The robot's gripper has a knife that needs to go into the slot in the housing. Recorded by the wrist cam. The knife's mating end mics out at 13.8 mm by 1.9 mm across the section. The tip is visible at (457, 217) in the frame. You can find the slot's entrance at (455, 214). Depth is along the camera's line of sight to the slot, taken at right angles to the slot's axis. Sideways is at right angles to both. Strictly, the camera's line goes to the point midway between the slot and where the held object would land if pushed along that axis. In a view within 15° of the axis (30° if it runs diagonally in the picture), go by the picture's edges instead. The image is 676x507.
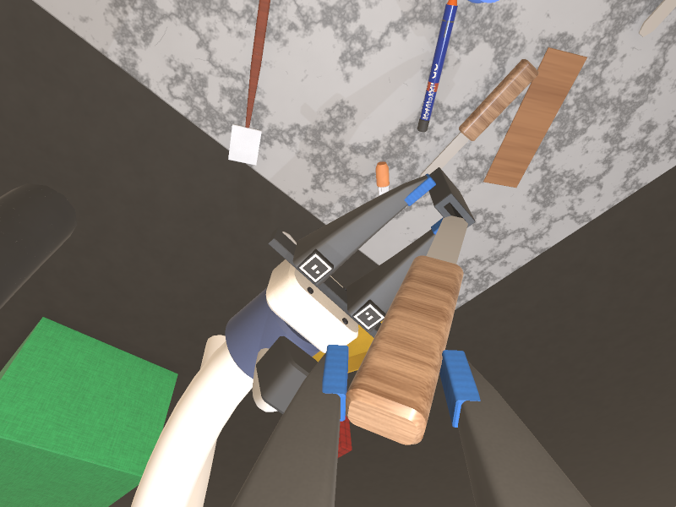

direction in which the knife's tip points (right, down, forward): [0.37, -0.41, 0.83]
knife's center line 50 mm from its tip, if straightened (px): (476, 262)
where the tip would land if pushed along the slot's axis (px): (456, 216)

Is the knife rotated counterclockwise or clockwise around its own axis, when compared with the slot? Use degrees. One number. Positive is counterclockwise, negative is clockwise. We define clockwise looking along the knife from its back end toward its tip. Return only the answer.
41

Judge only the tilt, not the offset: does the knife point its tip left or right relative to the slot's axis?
right

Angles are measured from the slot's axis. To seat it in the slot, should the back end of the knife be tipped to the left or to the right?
right

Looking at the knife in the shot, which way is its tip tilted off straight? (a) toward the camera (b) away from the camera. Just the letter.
b

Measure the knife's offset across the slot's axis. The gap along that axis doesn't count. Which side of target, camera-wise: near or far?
Far.

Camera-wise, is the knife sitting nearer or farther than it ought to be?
farther

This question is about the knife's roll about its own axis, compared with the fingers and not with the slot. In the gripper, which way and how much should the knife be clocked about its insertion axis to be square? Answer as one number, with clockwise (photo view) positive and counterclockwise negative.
-6°
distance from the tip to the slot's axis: 2 mm
